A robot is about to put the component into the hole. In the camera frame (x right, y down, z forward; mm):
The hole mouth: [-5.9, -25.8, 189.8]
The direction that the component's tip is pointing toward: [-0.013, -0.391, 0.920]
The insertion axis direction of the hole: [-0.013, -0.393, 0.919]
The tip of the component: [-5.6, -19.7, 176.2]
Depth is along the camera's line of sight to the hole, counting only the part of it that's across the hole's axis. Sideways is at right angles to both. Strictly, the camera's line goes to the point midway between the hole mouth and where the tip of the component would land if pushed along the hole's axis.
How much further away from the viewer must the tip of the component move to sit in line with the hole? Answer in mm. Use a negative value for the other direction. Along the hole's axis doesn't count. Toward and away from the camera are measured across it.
0
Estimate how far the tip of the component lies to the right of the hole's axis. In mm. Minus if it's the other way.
0
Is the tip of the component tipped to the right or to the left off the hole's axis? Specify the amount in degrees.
0 deg
